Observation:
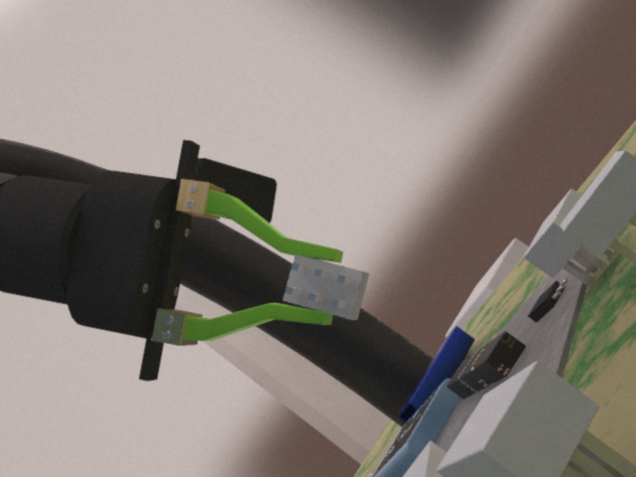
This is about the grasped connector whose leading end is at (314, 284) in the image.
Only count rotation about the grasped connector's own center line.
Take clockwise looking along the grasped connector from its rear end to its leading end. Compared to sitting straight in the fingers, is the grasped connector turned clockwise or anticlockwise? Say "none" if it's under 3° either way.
Anticlockwise
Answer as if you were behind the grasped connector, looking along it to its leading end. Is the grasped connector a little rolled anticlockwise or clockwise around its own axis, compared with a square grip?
Anticlockwise
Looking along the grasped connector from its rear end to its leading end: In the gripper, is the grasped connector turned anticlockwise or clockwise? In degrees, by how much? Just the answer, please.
Anticlockwise, 5°
